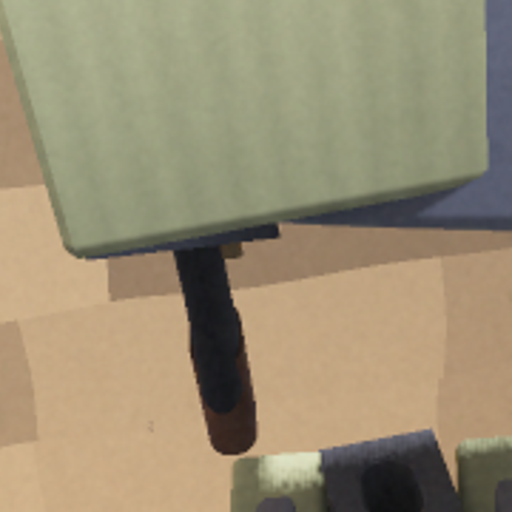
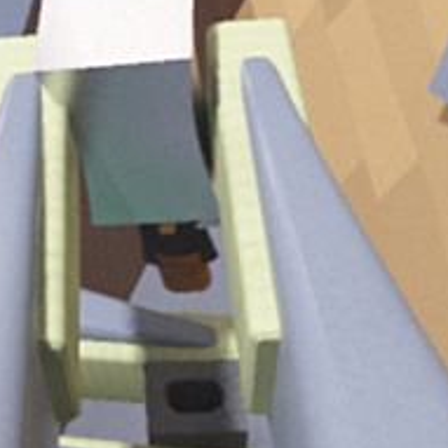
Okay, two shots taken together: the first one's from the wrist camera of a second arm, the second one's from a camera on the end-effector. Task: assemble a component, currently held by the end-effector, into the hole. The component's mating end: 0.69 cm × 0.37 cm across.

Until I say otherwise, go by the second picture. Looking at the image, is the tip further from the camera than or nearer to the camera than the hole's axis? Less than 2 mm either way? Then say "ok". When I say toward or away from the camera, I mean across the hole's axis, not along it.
further
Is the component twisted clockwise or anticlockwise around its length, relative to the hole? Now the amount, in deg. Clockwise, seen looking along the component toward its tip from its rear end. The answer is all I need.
clockwise, 6 deg
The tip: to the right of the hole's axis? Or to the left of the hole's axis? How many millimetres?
left, 0.7 mm
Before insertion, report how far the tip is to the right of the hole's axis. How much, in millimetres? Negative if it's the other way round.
-0.7
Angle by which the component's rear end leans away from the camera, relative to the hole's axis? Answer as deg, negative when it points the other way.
-1
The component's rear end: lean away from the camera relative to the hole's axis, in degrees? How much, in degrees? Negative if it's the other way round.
-1
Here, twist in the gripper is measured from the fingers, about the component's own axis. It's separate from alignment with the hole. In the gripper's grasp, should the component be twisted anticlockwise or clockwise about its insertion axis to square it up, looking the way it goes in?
Anticlockwise
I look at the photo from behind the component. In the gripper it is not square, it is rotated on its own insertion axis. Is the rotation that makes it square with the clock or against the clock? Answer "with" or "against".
against
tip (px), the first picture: (233, 424)
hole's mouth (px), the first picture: (391, 488)
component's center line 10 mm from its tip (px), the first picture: (214, 329)
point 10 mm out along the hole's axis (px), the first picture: (382, 394)
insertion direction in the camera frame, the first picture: [0.12, 0.73, 0.67]
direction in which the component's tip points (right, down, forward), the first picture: [0.09, 0.64, 0.77]
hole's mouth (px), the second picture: (194, 395)
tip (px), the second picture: (187, 281)
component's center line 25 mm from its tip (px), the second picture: (156, 173)
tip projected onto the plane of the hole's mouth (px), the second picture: (188, 316)
